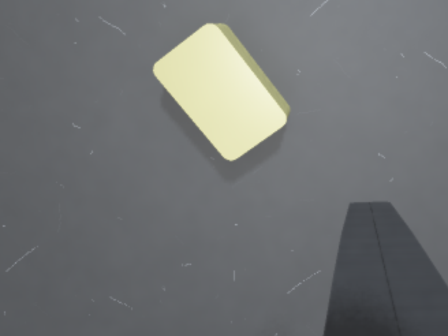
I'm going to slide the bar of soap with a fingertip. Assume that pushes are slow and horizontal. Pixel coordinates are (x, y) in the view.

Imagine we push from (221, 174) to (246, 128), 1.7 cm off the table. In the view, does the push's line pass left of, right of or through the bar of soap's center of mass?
Right of it

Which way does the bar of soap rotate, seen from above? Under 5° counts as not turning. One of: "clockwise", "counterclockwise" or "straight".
counterclockwise
